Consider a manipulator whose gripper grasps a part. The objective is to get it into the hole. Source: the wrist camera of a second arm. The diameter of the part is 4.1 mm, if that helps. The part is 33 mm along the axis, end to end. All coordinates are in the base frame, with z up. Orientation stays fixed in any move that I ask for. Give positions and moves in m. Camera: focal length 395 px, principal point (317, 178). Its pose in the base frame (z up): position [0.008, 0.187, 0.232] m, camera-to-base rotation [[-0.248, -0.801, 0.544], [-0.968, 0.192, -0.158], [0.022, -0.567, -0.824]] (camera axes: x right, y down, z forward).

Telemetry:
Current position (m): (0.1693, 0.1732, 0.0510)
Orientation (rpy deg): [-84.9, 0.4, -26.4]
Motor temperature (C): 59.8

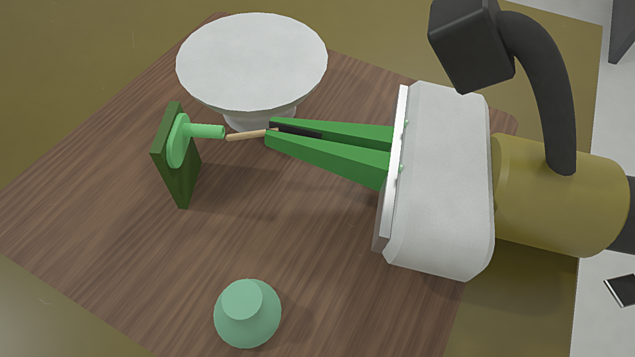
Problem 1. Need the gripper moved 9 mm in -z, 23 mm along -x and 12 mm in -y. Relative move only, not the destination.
(-0.0230, -0.0120, -0.0090)

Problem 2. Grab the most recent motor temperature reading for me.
59.8 C
